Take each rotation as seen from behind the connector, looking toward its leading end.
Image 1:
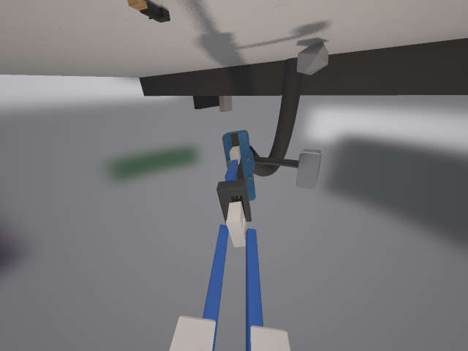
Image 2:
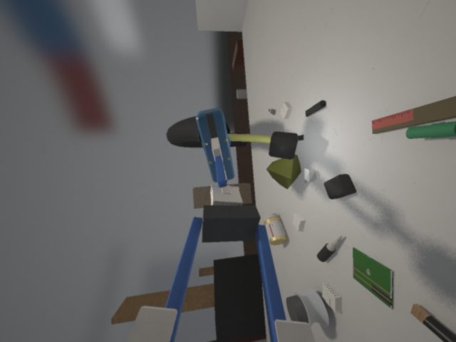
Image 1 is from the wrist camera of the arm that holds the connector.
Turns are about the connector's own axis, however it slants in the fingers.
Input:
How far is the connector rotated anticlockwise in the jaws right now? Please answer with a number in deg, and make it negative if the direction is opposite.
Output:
20.3
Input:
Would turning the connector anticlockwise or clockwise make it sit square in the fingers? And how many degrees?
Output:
clockwise, 20.3°
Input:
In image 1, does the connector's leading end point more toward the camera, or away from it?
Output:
away
